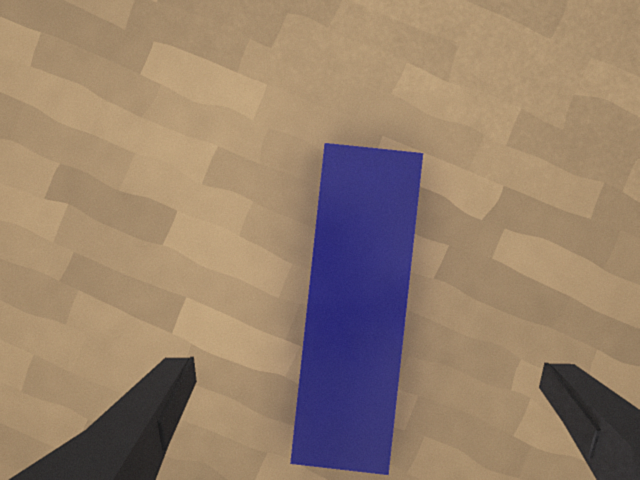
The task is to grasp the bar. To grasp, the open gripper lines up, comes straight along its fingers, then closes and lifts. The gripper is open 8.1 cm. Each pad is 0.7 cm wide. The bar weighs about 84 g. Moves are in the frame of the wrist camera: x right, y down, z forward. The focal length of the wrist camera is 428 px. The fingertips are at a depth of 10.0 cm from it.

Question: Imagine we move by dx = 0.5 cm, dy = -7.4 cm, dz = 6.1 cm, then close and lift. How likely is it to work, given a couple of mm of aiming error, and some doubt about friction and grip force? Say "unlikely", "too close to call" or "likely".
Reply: unlikely

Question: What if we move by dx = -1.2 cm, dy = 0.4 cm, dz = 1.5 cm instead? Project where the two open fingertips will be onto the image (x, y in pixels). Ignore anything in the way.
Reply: (166, 368) and (465, 373)

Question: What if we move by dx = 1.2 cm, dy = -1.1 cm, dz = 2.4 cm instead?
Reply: (261, 306) and (539, 310)
